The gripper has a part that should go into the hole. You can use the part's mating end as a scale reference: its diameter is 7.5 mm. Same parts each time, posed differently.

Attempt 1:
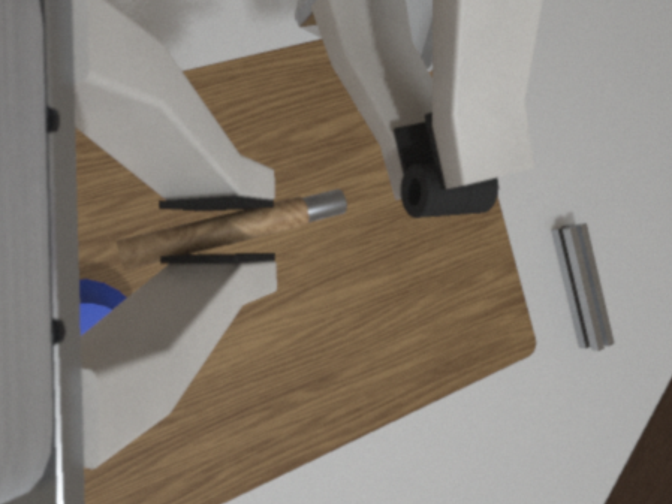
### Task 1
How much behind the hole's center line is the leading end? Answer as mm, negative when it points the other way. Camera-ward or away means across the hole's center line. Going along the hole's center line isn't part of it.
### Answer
-0.1
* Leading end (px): (341, 201)
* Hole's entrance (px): (413, 191)
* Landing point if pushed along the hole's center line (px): (413, 196)

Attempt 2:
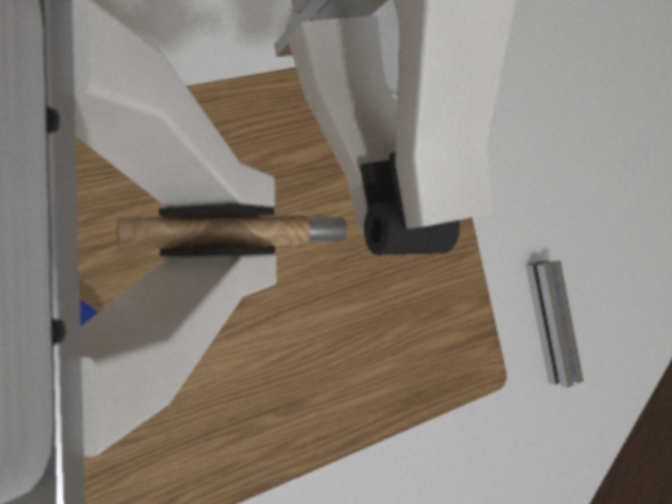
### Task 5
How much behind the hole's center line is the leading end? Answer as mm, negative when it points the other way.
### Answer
0.0
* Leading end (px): (341, 229)
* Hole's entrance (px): (375, 228)
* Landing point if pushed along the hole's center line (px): (375, 228)
